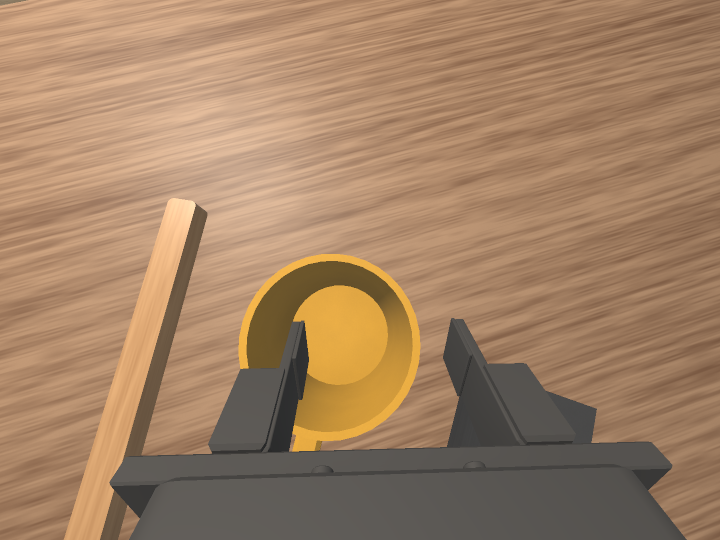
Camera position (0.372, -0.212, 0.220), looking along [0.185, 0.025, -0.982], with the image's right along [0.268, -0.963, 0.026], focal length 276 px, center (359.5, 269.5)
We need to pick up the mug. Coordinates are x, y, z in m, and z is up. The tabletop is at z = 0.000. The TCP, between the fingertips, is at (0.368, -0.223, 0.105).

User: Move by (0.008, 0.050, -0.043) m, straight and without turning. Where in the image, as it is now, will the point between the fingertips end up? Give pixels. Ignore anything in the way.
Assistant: (288, 297)

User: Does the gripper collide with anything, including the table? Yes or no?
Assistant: Yes
